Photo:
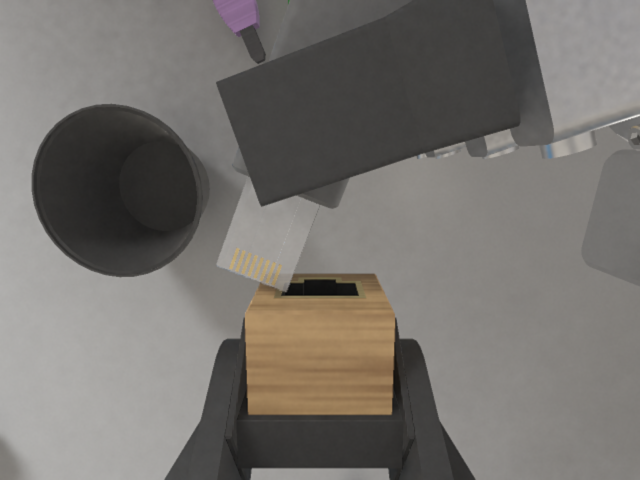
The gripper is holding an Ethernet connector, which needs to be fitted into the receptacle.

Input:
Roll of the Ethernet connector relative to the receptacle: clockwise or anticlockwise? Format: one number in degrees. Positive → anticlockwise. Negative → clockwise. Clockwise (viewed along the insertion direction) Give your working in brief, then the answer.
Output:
Across its tip, its midline runs from (220, 261) to (287, 287)
Matched to the receptacle, that would run from (220, 262) to (287, 287)
So it's rolled about 1° clockwise
=> -1
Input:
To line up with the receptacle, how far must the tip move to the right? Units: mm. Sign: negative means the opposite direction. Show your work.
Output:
Tip at (254, 274), receptacle at (319, 289)
Gap along the axis ≈ 2.6 mm
Pushed straight in, it lands at (254, 290)
Its miss has a component of 65.2 px to the left
Scale that way ≈ 6.1 px/mm
Offset = 65.2 / 6.1 = 10.7 mm
=> 10.7
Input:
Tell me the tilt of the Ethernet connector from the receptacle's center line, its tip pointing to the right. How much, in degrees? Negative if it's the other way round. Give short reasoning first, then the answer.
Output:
Tip at (254, 274)
30 mm back along its center line: (321, 95)
If it were straight, that would be at (248, 80)
The difference has a component of 73.4 px to the right
At about 6.68 px/mm, that's 73.4 / 6.68 = 11.0 mm
Its tail end leans asin(11.0 / 30) = 22° that way, so its tip points to the left
=> -22
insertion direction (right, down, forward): [0.00, 0.98, 0.19]
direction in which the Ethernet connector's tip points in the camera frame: [-0.37, 0.92, 0.16]
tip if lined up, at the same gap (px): (319, 274)
